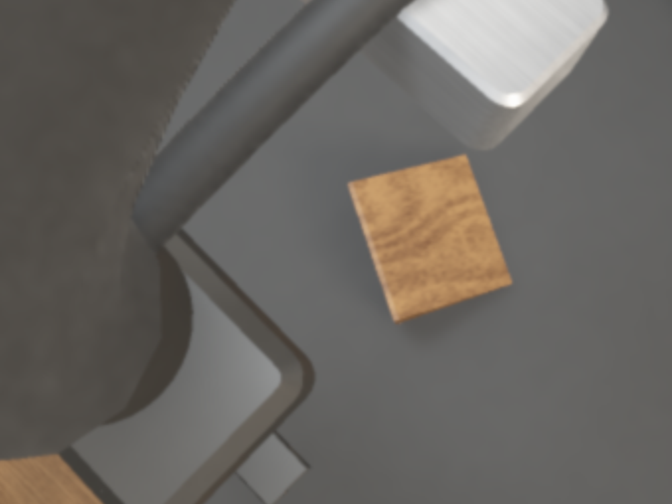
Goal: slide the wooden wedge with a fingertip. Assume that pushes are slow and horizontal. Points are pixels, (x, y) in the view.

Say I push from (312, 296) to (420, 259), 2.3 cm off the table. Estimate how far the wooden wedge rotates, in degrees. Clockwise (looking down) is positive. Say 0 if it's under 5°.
-30
